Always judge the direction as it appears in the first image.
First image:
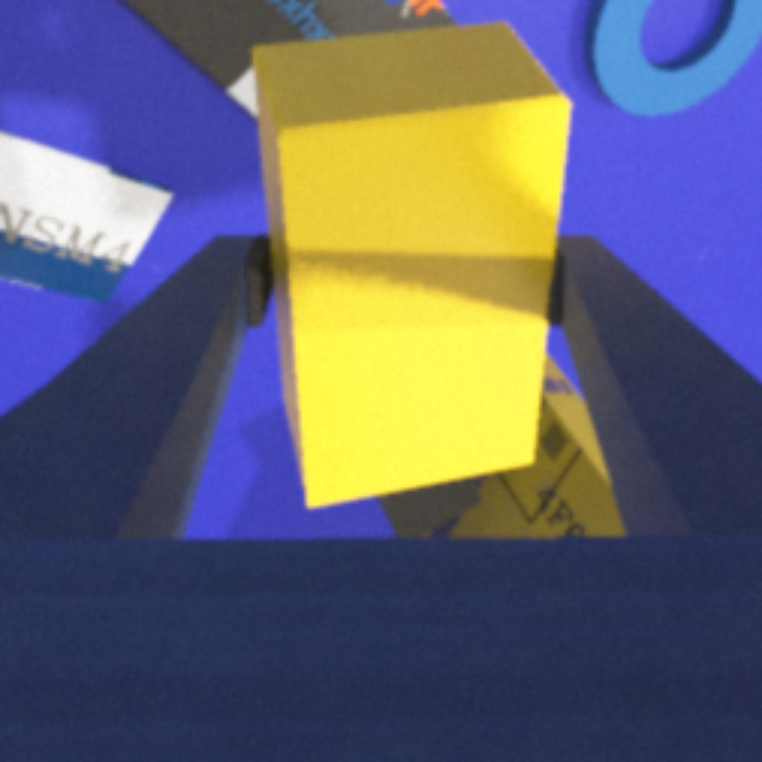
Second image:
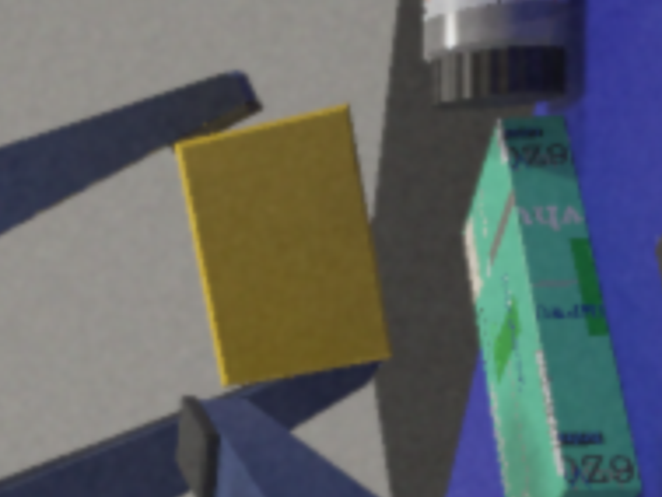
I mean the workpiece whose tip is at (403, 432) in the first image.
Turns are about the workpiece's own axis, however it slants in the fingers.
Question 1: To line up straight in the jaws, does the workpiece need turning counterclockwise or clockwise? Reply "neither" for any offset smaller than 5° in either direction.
Clockwise
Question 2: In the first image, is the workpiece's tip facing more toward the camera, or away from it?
Away
